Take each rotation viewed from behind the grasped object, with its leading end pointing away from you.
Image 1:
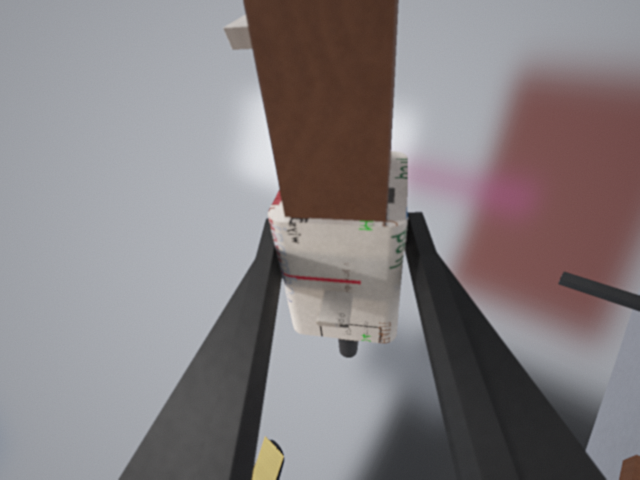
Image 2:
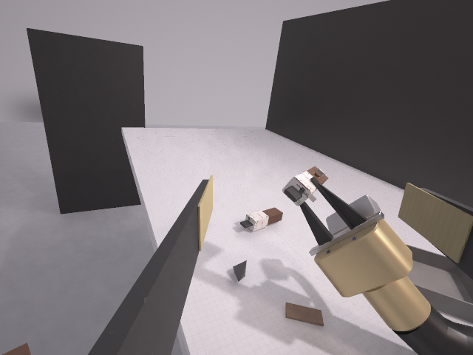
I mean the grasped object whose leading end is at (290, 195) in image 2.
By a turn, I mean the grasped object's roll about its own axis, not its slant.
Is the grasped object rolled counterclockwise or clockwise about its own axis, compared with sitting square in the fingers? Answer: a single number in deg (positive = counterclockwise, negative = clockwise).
-9
